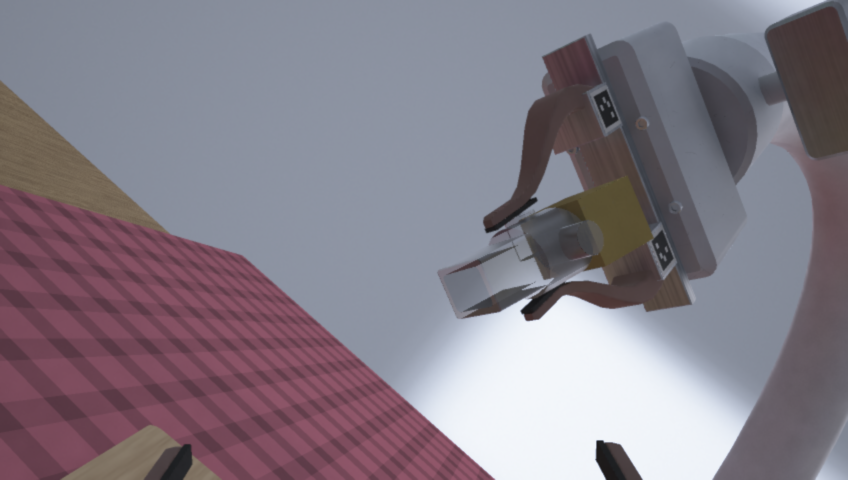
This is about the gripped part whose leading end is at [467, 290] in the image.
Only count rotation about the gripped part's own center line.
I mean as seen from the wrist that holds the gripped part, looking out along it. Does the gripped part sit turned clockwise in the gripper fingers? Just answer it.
yes
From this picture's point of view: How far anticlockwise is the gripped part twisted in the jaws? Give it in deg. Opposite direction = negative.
5
